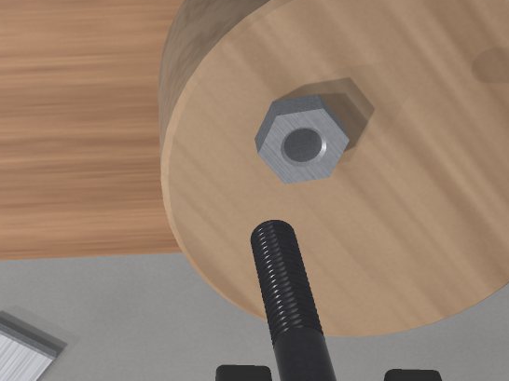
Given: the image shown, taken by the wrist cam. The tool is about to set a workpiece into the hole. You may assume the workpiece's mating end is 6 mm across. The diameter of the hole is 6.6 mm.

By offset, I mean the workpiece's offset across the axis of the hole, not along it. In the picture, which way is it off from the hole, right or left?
left
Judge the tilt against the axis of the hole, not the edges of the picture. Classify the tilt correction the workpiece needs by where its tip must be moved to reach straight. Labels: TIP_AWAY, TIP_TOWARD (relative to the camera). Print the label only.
TIP_AWAY
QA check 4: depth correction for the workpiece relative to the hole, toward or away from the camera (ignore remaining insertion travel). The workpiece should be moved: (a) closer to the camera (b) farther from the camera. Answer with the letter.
b
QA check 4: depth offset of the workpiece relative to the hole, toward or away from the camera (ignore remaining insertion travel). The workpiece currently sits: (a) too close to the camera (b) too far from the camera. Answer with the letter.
a
